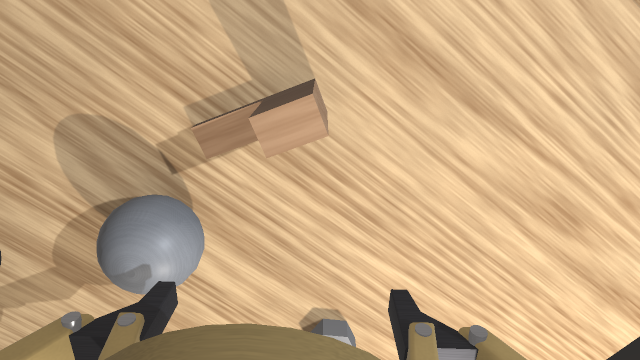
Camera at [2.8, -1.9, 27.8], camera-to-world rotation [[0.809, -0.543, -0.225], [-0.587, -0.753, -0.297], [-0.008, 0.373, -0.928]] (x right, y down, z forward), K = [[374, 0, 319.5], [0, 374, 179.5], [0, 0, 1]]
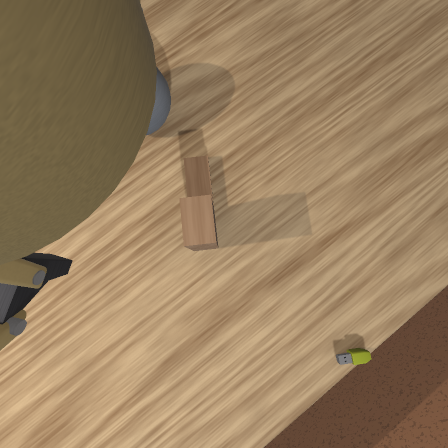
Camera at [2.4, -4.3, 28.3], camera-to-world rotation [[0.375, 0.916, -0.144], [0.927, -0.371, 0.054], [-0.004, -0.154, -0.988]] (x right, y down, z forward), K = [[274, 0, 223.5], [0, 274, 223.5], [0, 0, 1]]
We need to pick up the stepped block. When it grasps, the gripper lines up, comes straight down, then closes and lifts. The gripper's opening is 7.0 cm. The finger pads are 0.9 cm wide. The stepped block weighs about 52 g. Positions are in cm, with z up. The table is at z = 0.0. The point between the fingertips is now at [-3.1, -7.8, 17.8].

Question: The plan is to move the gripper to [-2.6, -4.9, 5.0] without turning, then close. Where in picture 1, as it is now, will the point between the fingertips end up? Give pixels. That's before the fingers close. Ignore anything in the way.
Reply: [280, 126]

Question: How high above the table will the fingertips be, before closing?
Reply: 5.0 cm

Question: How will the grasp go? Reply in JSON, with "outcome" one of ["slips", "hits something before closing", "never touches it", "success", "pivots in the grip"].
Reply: {"outcome": "success"}
